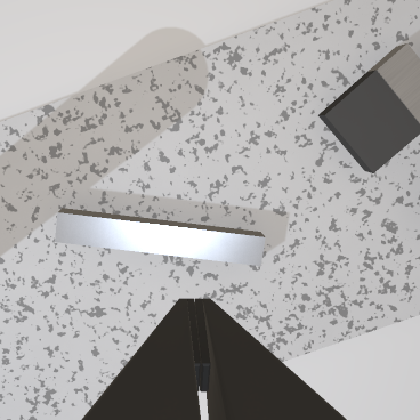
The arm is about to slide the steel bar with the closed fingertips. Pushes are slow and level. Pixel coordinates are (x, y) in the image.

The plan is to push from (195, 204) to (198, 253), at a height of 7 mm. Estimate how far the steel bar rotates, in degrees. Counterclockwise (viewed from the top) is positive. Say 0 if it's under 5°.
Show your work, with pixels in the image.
In the image, it goes mostly down.
The center of mass is at (160, 236).
The push's line passes right of the center of mass.
Pushing down, right of the center of mass, turns it clockwise.
Answer: -23
